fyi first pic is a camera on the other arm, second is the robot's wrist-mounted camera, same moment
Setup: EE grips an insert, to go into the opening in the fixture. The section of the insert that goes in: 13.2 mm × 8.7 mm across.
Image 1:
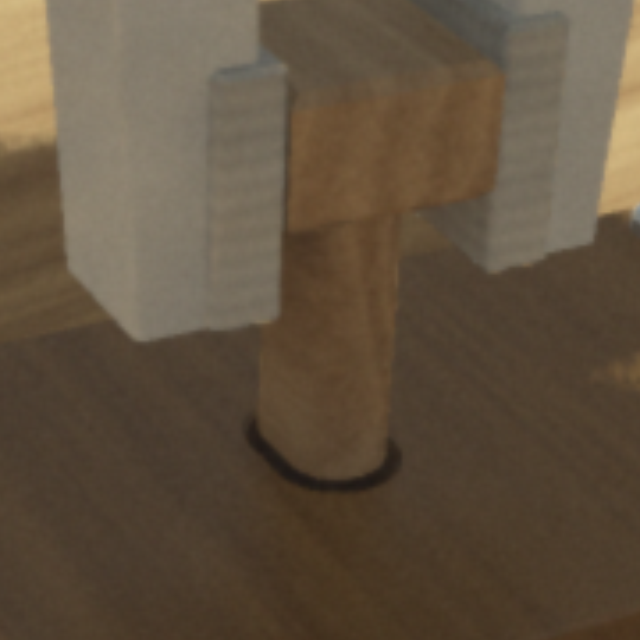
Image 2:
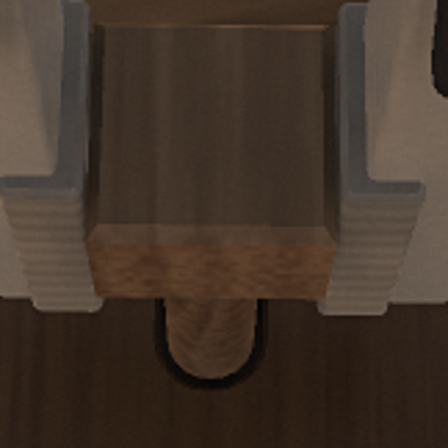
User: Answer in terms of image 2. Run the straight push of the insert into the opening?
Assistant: Yes. It's lined up and straight, so guide it straight in.
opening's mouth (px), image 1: [321, 443]
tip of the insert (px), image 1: [320, 440]
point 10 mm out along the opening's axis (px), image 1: [327, 340]
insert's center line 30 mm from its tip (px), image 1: [338, 115]
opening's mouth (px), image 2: [210, 317]
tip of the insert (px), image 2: [210, 318]
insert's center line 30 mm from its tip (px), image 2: [212, 170]
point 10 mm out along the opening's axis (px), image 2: [211, 275]
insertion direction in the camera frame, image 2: [0.00, 0.26, 0.97]
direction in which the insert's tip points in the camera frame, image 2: [0.00, 0.26, 0.97]
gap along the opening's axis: 0.2 mm
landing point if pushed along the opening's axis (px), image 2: [210, 318]
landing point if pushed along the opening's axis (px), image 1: [320, 442]
